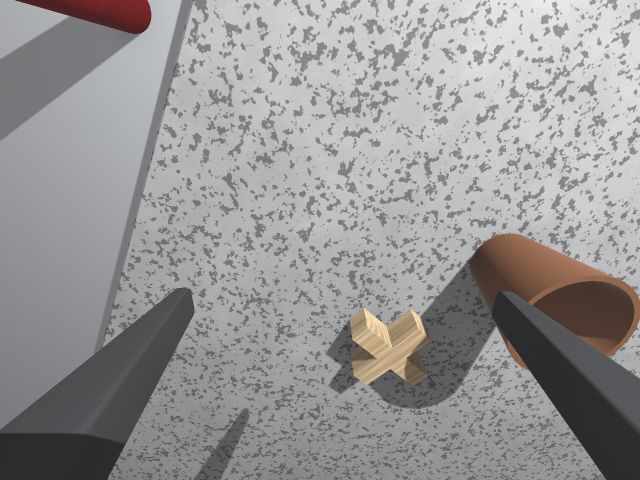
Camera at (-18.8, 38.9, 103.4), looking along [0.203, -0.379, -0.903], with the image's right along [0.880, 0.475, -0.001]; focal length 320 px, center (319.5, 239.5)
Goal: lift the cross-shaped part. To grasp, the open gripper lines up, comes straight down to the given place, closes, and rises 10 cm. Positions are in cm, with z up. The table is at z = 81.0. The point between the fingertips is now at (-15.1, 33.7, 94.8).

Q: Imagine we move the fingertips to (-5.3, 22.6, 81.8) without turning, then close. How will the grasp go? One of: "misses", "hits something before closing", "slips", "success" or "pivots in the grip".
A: success

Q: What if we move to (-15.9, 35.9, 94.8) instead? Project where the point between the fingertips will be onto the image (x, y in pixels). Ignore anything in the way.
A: (357, 238)

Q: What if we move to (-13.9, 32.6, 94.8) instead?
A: (356, 338)

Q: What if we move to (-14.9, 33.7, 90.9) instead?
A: (342, 250)

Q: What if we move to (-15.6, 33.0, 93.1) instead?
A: (318, 282)

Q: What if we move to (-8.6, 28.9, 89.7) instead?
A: (393, 352)

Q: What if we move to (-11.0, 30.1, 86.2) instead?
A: (362, 286)

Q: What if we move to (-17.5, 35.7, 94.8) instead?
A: (305, 218)

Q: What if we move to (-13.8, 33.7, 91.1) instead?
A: (363, 262)
